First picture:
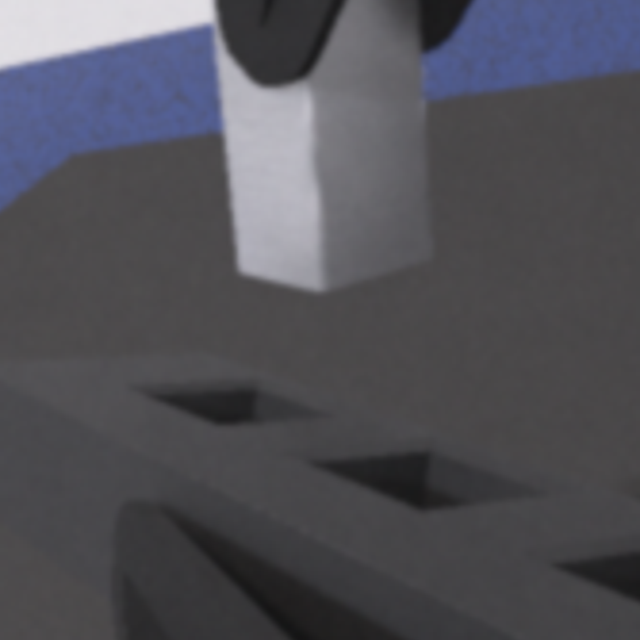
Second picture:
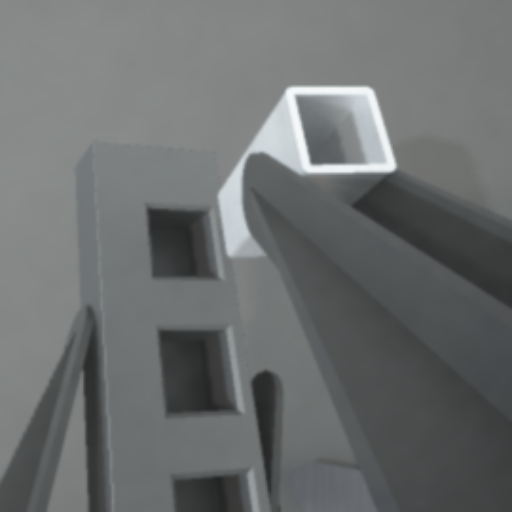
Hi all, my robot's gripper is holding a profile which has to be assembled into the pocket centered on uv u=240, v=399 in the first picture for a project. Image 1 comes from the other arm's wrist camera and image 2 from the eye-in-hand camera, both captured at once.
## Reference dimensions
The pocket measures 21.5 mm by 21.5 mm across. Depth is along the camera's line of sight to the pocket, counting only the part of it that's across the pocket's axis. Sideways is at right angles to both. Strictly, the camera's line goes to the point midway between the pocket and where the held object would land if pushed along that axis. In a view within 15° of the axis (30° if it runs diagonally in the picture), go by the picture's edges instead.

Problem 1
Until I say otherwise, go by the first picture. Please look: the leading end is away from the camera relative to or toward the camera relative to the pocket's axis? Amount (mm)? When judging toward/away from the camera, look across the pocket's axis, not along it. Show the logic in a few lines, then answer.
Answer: The first picture: leading end at [333, 264], pocket at [240, 399]
The second picture: leading end at [255, 222], pocket at [184, 241]
Let g be the gap along the axis, d the offset away from the first picture's camera, and s the offset to the right in the first picture
s ≈ 11.1 mm
In the first picture it looks 20.5 mm out along the axis: 0.98 g + 0.21 d - 0.01 s = 20.5
In the second picture it looks 20.1 mm out along the axis: 0.51 g + 0.82 d + 0.27 s = 20.1
Solving: g = 19.1 mm, d = 9.0 mm
=> Away, 9.0 mm

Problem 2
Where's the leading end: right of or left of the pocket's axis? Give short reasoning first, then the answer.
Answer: Leading end at [333, 264], pocket at [240, 399]
Gap along the axis ≈ 19.0 mm
Pushed straight in, it lands at [320, 393]
Its miss has a component of 79.2 px right
Scale that way ≈ 7.11 px/mm
Offset = 79.2 / 7.11 = 11.1 mm
=> Right

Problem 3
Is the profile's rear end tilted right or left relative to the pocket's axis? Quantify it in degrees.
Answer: Left, 10°

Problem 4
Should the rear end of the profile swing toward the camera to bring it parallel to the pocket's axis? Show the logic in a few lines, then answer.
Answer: If it were straight, the profile would be seen about 84° from end-on
It's seen about 75° from end-on
Its rear end leans 84 - 75 = 9° toward the camera, so its leading end points away from the camera
=> No
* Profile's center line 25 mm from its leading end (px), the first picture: [319, 88]
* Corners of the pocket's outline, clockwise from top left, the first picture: [135, 387], [257, 380], [351, 412], [221, 423]
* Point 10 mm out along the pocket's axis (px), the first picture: [246, 330]
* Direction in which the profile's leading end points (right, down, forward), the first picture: [0.16, 0.94, 0.31]
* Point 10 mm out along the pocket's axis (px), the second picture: [198, 231]
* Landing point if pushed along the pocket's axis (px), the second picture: [225, 242]

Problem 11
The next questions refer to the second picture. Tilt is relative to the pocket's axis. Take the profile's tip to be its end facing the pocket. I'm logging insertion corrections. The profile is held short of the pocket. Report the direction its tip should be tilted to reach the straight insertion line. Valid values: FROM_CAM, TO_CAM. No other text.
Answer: TO_CAM

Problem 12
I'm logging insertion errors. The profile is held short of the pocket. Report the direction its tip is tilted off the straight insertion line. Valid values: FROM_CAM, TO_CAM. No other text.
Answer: FROM_CAM

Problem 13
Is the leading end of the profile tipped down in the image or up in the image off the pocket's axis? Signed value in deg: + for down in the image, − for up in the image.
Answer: +7

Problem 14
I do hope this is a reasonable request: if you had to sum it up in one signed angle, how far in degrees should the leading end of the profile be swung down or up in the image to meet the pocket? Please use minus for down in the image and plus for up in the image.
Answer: +7°
